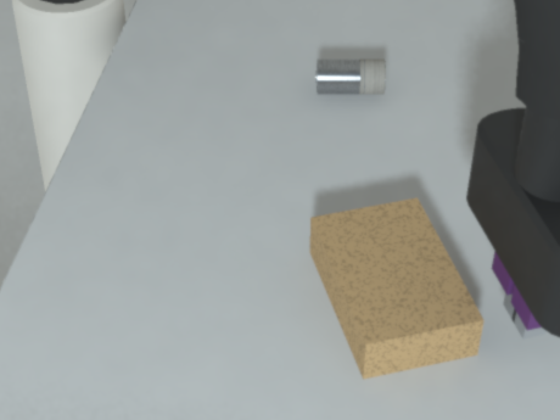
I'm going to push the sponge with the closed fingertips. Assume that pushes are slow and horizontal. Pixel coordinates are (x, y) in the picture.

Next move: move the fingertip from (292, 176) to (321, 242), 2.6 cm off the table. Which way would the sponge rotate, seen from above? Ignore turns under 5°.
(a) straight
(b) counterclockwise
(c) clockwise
b
